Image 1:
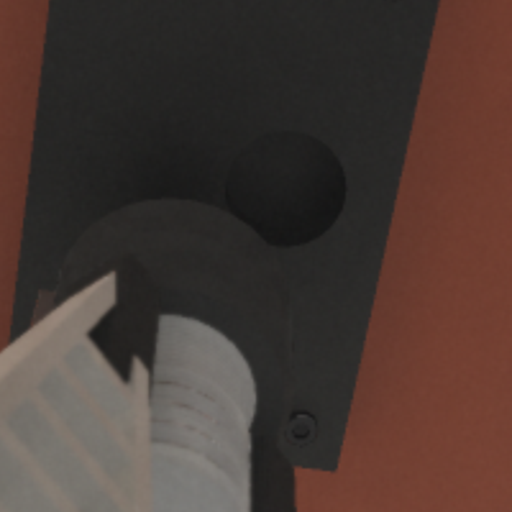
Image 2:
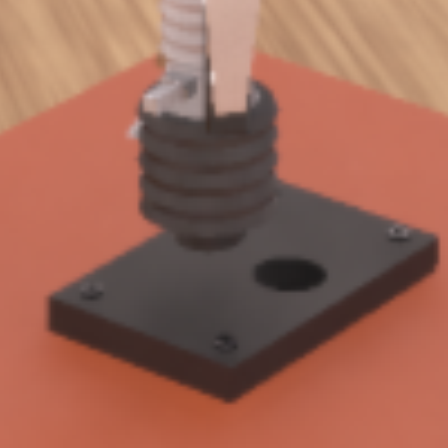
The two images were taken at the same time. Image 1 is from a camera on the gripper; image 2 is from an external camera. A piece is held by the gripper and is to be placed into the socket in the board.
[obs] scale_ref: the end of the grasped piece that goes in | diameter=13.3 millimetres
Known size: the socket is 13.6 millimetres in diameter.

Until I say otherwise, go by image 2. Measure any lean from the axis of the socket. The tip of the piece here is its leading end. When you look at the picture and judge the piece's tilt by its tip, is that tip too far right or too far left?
The tip is too far right.
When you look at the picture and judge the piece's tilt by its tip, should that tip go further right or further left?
The tip should go further left.
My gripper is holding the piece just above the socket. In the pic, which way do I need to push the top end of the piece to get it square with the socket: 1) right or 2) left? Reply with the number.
1
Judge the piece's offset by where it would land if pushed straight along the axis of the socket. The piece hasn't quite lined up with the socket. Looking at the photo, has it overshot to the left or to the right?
It has overshot to the left.
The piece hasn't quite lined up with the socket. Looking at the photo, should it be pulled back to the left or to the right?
It should be pulled back to the right.
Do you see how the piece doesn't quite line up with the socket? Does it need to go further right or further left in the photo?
It needs to go further right.
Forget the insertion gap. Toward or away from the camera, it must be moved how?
Away from the camera
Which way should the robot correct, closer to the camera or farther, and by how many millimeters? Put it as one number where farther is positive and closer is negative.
+2.2 mm
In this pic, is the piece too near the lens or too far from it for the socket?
Too near
